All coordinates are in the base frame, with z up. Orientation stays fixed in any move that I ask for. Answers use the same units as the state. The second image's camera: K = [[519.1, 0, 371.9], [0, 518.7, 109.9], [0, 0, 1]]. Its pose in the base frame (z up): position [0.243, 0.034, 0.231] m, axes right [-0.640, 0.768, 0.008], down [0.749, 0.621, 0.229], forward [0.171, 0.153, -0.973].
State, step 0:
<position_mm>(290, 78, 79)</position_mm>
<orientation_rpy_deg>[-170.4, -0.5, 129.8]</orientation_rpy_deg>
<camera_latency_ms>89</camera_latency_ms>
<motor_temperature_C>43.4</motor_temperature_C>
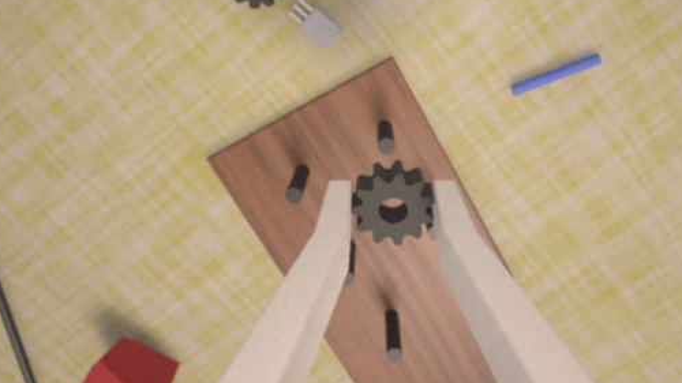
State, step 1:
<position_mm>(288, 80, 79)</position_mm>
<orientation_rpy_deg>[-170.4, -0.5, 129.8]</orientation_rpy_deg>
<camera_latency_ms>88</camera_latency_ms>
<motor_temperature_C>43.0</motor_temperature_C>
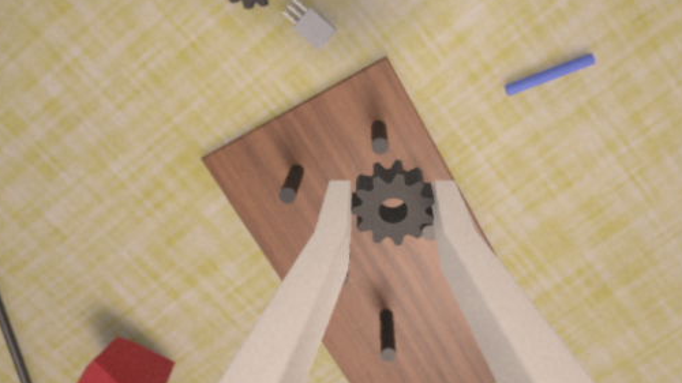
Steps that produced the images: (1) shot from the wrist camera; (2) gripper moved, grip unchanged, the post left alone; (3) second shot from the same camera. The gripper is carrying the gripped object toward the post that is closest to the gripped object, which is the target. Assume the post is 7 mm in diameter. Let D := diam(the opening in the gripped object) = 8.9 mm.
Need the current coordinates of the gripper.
(288, 80, 79)
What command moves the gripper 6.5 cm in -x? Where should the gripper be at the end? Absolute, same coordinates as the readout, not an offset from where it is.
(223, 80, 79)
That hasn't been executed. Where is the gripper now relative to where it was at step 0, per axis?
(-2, 2, 0)
